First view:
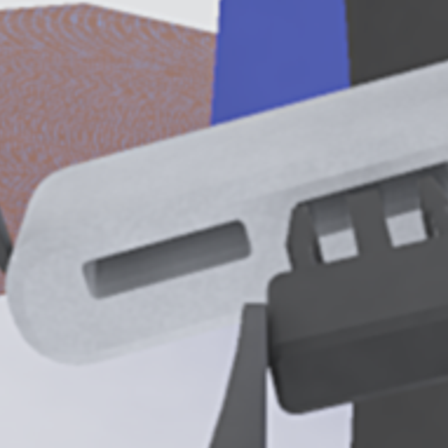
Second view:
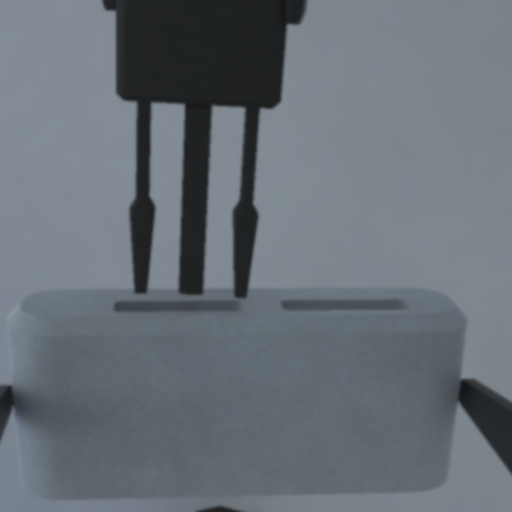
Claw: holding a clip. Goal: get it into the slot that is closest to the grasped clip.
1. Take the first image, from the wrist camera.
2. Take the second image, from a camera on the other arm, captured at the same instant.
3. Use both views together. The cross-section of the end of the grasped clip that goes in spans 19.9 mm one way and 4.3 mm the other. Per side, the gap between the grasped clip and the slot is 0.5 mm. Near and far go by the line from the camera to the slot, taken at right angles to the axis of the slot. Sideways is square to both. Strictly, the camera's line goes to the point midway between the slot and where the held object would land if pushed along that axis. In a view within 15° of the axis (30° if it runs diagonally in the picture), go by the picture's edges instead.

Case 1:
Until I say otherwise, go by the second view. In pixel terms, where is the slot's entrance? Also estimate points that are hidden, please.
(178, 306)
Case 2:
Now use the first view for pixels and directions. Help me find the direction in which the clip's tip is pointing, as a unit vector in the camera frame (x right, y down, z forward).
[-0.08, -0.29, 0.95]
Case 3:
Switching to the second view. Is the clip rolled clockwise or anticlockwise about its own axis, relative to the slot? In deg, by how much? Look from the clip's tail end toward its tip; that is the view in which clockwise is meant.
clockwise, 2°
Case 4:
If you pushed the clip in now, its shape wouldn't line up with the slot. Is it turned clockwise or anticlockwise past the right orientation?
It's turned clockwise past it.
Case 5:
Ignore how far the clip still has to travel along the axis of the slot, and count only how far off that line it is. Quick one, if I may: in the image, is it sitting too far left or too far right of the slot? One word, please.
right
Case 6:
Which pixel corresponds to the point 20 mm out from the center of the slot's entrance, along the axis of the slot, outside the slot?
(177, 182)
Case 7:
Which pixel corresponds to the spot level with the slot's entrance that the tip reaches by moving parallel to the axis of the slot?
(190, 306)
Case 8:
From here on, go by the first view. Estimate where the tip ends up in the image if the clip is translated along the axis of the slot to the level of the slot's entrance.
(363, 202)
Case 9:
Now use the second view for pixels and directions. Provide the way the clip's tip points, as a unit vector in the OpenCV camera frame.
[-0.06, 0.90, 0.42]
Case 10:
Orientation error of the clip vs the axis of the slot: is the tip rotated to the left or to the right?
left
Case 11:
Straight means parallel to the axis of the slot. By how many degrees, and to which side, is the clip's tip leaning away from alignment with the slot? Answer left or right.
2 degrees, left
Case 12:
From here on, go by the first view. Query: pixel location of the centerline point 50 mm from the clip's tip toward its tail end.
(398, 346)
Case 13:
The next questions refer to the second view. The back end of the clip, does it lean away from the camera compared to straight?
No
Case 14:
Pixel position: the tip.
(190, 291)
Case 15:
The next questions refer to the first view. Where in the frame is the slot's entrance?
(378, 200)
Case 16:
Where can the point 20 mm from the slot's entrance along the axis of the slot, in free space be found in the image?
(399, 251)
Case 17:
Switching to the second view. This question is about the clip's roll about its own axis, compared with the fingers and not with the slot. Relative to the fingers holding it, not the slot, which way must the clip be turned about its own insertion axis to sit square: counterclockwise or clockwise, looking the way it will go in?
Clockwise
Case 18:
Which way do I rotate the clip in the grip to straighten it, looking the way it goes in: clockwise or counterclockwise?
clockwise
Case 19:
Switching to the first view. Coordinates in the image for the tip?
(365, 208)
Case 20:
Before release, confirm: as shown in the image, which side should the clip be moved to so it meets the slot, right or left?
Right
